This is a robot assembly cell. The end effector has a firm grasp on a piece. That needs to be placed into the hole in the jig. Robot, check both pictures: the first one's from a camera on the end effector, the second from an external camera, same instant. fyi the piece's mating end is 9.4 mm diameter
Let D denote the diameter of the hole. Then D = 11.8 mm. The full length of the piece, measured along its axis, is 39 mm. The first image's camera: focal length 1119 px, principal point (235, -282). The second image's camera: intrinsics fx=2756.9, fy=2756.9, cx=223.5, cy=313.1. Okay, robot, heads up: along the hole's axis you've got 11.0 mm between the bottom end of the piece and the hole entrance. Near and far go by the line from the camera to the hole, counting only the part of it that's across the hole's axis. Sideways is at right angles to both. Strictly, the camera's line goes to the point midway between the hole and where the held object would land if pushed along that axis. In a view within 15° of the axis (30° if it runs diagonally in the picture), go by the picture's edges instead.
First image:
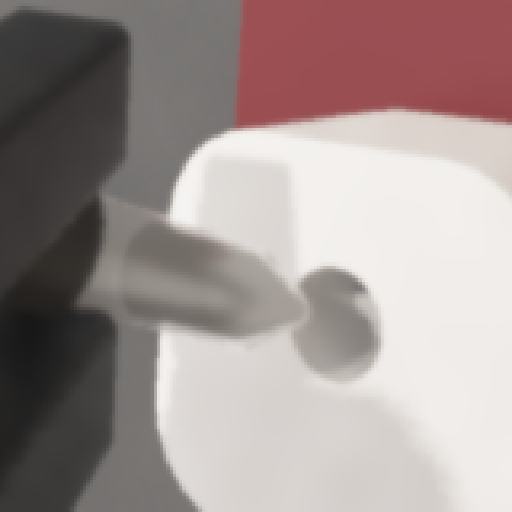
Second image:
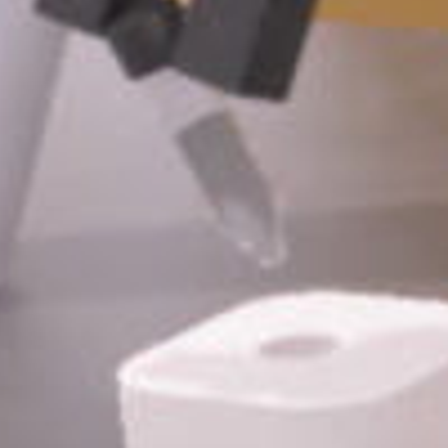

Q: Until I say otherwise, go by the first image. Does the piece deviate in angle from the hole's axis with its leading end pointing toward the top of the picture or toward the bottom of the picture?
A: down
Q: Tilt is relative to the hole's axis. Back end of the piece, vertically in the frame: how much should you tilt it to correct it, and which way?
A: 23°, down
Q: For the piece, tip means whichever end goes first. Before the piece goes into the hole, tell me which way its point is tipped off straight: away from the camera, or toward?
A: Toward
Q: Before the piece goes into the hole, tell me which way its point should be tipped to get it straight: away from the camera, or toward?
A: Away
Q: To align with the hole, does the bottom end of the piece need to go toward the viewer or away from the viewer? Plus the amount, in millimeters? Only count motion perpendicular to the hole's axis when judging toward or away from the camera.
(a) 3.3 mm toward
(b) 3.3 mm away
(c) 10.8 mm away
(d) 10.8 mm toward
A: b
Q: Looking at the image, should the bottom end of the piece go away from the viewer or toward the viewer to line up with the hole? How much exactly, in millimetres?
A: away, 3.3 mm
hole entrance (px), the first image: (334, 323)
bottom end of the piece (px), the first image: (302, 311)
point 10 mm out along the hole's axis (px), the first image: (290, 344)
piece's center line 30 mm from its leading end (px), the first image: (79, 249)
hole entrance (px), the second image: (299, 345)
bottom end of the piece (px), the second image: (277, 262)
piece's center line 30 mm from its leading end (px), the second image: (171, 71)
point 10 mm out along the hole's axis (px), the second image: (293, 274)
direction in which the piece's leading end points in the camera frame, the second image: [0.47, 0.83, 0.29]
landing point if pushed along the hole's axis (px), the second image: (283, 340)
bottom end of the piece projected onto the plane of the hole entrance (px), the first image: (349, 291)
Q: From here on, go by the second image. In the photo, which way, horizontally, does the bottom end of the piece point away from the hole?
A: Right
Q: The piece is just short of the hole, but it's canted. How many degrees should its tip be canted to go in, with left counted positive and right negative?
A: +23°
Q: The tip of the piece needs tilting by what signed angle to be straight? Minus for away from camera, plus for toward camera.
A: +4°
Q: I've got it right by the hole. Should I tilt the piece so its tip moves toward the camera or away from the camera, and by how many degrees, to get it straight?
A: Tip toward the camera, 4°
